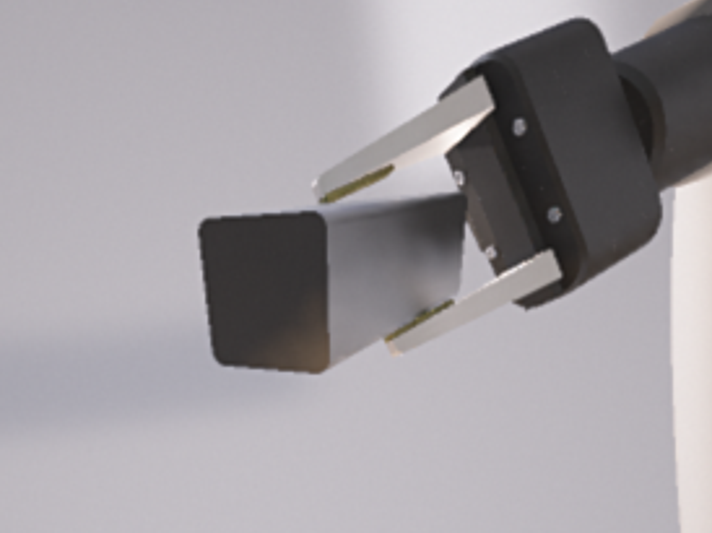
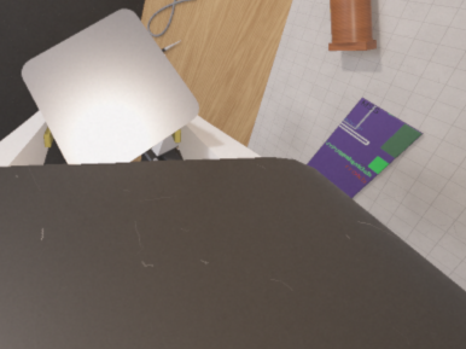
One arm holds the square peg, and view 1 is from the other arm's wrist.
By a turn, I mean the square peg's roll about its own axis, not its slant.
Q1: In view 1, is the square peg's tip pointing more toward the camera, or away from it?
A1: toward

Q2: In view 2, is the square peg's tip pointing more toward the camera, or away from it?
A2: away

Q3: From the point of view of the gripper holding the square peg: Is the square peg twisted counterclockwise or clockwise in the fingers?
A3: counterclockwise

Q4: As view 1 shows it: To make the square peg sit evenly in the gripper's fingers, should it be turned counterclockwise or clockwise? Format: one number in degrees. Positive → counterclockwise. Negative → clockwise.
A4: 29.3

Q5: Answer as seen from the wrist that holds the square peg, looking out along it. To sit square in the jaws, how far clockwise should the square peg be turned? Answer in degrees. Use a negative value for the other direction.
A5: 29.3
